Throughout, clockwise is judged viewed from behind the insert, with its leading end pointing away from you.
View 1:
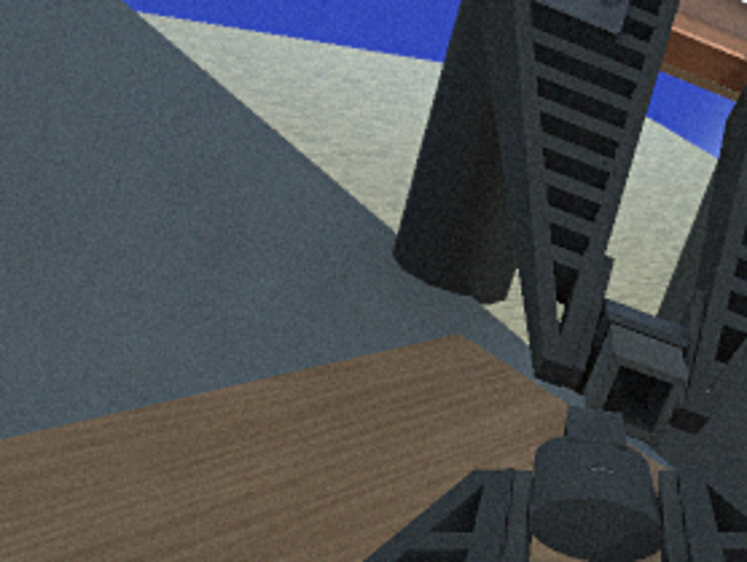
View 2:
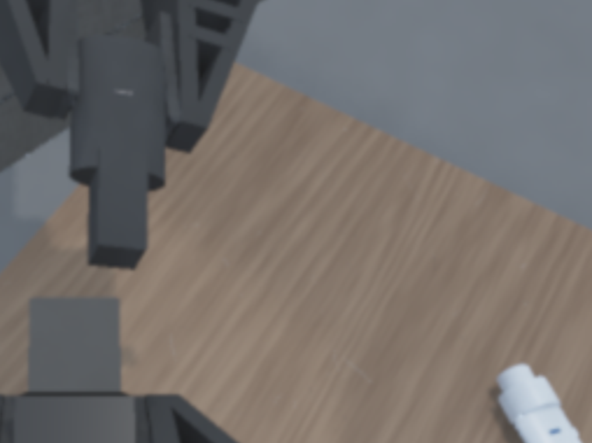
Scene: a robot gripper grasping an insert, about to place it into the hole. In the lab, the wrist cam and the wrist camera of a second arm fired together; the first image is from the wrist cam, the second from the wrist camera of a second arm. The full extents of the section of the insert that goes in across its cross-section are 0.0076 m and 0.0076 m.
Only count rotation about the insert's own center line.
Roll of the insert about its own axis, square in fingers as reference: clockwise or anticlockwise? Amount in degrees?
9.9 degrees clockwise

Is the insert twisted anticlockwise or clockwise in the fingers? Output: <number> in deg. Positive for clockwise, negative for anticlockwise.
9.9

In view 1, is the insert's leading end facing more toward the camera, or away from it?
Away
